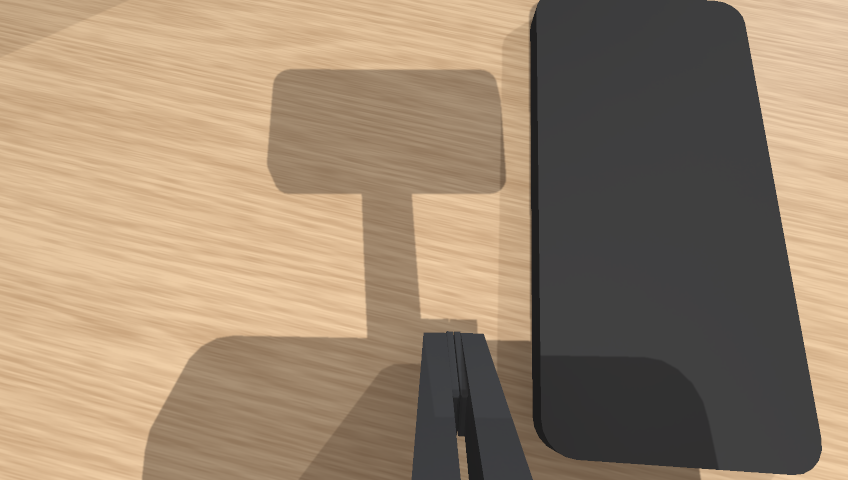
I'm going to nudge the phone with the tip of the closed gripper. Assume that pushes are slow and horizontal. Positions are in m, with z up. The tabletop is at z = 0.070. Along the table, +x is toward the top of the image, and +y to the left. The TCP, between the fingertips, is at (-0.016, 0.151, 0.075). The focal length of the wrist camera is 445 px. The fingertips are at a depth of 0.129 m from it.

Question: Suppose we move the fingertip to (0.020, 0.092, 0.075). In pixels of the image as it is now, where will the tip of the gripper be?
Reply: (636, 233)

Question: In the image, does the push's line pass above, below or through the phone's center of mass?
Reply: Below it

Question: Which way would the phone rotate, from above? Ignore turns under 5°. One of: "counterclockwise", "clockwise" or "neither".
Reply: counterclockwise

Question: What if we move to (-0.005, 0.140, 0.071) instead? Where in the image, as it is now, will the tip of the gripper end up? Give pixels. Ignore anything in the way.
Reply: (483, 314)
